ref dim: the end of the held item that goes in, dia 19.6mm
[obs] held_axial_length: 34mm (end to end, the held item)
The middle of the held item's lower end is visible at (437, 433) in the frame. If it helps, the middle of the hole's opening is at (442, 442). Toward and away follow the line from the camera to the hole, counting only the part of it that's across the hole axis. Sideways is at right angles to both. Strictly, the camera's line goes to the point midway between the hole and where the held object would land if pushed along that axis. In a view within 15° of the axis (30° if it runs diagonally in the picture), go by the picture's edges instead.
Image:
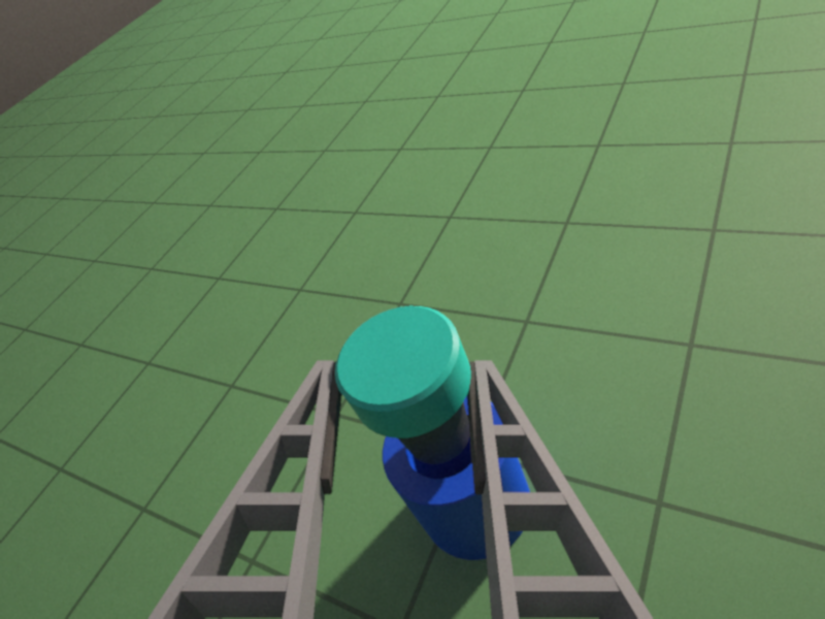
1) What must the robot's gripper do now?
It's lined up and straight, so slide it straight in.
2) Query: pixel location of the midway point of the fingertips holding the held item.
(404, 368)
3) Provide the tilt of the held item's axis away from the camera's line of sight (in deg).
34°
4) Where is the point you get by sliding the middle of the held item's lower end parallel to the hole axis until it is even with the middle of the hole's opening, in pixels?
(442, 442)
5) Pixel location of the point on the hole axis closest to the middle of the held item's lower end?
(437, 433)
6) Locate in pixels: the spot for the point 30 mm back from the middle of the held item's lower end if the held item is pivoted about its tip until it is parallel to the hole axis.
(399, 362)
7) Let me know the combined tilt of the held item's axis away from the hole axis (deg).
0°
